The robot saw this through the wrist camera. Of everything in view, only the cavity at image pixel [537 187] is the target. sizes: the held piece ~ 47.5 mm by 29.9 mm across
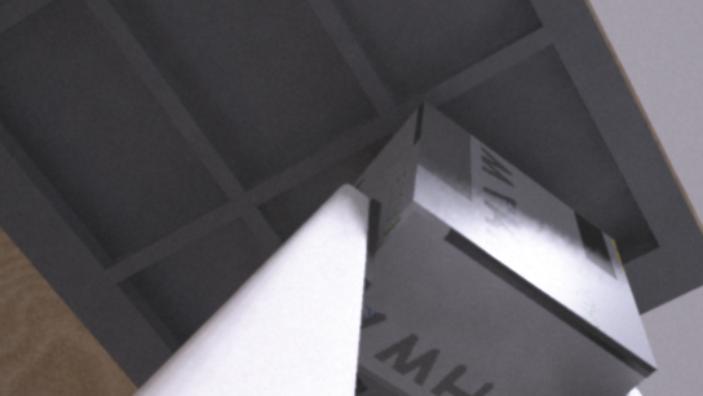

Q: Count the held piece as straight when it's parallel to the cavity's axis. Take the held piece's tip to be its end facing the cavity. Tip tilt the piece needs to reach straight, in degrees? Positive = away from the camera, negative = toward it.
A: +5°
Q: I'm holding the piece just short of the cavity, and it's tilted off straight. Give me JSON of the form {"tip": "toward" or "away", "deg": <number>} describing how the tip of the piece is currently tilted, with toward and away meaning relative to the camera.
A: {"tip": "toward", "deg": 5}
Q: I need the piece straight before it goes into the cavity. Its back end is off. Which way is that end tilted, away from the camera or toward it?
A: Away from the camera.
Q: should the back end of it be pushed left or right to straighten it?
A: right
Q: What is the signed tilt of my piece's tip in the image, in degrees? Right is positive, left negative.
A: 3°
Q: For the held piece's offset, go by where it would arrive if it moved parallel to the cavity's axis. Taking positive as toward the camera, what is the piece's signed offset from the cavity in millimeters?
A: -2.7 mm
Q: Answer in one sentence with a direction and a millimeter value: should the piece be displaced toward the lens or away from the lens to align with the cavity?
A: It should be displaced 2.7 mm toward the lens.
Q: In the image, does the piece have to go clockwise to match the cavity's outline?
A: Yes.
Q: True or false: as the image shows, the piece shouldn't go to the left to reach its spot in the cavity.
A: True
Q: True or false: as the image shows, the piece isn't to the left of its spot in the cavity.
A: False
